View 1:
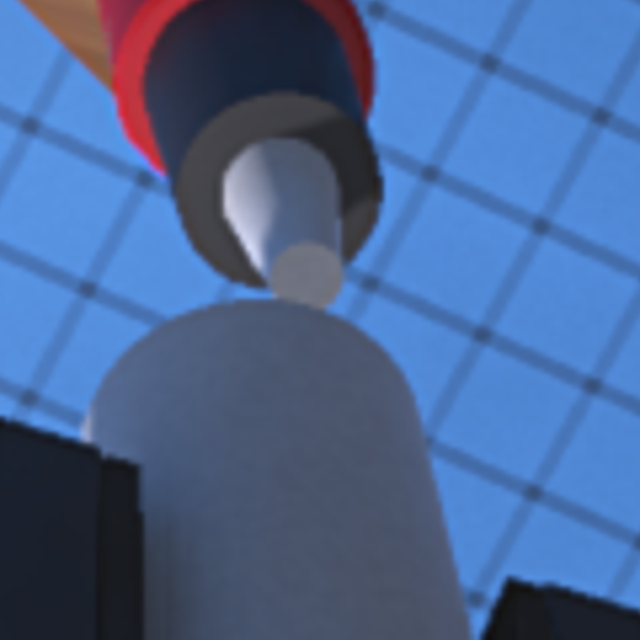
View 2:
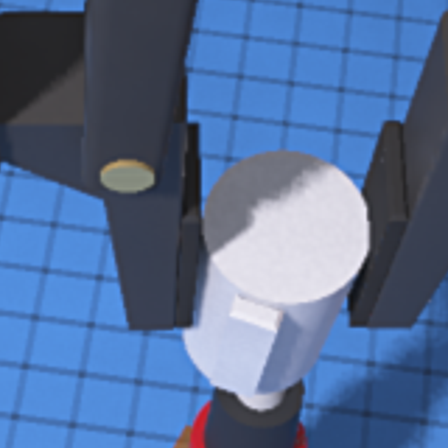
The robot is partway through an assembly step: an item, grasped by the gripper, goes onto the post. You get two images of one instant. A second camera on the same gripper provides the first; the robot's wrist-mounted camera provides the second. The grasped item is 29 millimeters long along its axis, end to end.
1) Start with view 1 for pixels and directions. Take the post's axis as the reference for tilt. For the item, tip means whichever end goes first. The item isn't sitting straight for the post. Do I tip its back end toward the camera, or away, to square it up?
Toward
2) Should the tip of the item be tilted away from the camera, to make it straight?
Yes
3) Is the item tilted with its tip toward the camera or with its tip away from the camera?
It's tilted 7° with its tip toward the camera.
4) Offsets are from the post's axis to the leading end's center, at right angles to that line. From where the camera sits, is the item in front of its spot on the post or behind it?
behind
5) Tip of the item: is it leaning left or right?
Right.
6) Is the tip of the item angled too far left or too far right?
Too far right
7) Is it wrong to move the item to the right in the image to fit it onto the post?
No
